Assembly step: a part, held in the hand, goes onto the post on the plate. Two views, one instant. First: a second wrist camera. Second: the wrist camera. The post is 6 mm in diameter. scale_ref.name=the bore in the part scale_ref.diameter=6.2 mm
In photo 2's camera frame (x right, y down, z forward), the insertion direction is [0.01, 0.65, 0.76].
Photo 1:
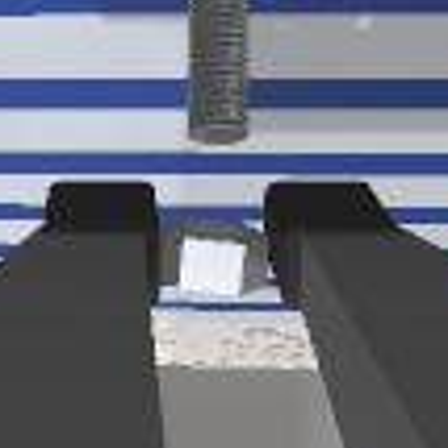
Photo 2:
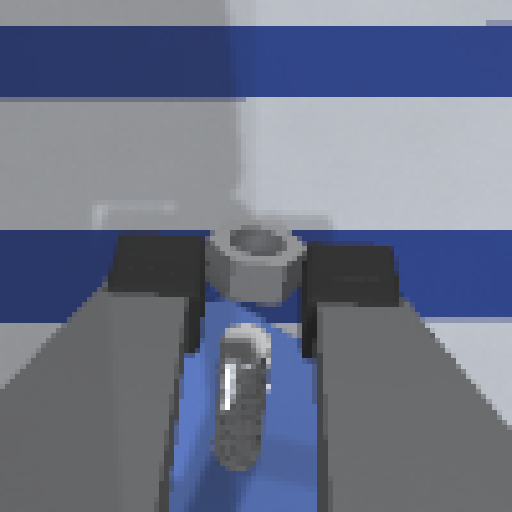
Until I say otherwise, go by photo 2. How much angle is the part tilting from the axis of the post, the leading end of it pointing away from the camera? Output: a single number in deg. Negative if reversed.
-23.6
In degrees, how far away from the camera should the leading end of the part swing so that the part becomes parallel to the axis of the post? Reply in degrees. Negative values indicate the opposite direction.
23.6
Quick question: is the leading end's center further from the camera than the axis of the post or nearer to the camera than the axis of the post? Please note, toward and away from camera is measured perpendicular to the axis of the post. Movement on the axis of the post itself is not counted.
further
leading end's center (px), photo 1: (214,228)
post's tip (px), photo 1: (217,137)
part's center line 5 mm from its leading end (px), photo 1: (208,279)
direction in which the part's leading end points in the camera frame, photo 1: [0.09, -0.98, -0.17]
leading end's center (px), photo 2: (251,281)
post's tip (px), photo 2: (246,343)
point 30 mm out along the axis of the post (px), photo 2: (261,174)
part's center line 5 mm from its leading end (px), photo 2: (257,242)
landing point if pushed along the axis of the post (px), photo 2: (247,324)
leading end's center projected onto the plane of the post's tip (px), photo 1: (215,145)
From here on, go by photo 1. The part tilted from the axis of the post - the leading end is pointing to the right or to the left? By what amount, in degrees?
5.6° right
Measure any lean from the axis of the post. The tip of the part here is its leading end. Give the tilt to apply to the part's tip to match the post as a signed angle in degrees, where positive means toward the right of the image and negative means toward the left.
-5.6°
